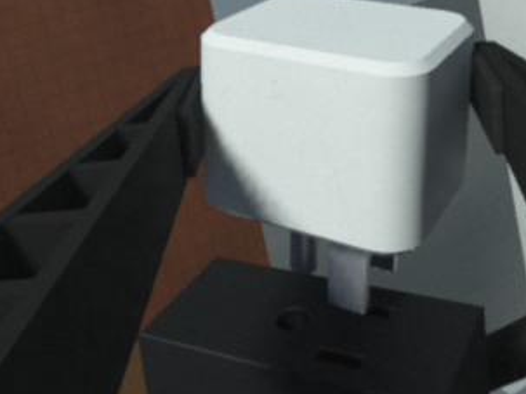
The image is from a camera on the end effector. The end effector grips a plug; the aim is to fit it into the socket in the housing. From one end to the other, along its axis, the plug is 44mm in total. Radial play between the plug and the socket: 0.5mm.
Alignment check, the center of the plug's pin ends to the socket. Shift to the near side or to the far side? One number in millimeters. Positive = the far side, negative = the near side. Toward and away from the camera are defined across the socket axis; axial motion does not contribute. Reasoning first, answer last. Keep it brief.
Leading end at [335, 278], socket at [325, 325]
Gap along the axis ≈ 5.0 mm
Pushed straight in, it lands at [337, 304]
Its miss has a component of 19.5 px to the far side
Scale that way ≈ 3.72 px/mm
Offset = 19.5 / 3.72 = 5.2 mm
Final answer: -5.2
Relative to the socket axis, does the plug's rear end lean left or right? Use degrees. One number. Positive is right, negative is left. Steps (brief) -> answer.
Leading end at [335, 278]
30 mm back along its center line: [338, 110]
If it were straight, that would be at [317, 109]
The difference has a component of 20.8 px right
At about 6.28 px/mm, that's 20.8 / 6.28 = 3.3 mm
Its rear end leans asin(3.3 / 30) = 6° that way, so its leading end points left
Final answer: 6
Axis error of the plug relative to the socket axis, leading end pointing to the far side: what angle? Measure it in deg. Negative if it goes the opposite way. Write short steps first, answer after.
Leading end at [335, 278]
30 mm back along its center line: [338, 110]
If it were straight, that would be at [317, 109]
The difference has a component of 1.8 px to the near side
At about 2.28 px/mm, that's 1.8 / 2.28 = 0.8 mm
Its rear end leans asin(0.8 / 30) = 2° that way, so its leading end points to the far side
Final answer: 2
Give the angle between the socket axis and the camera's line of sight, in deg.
55°
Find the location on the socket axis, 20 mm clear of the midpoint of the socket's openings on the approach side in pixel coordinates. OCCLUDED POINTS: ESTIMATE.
[313, 212]
